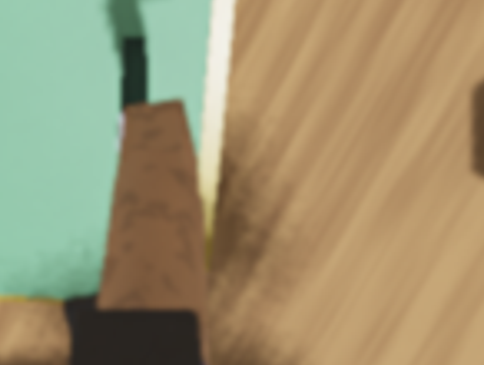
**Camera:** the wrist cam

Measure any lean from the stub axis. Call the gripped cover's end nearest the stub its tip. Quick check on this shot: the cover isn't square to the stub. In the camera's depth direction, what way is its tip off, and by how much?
Toward the camera, 2°
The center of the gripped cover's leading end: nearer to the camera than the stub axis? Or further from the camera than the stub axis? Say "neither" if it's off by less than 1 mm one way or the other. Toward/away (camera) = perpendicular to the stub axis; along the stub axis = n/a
Nearer
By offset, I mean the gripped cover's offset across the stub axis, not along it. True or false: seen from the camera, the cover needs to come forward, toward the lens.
False
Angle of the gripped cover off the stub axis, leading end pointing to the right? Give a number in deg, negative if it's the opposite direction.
3
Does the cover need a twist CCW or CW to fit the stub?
It needs a 17° twist CW.
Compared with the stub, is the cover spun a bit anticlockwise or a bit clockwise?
anticlockwise
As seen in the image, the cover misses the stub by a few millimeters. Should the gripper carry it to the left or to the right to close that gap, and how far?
To the left, 4 mm
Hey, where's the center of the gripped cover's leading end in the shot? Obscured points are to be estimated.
(161,135)
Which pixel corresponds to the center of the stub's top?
(133,135)
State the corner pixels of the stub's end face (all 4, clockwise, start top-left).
(120,113), (150,115), (147,157), (117,155)
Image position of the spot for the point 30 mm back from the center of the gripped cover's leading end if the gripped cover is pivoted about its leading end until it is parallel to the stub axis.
(168,256)
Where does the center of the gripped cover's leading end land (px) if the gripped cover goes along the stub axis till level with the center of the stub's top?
(161,121)
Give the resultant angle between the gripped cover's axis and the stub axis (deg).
4°
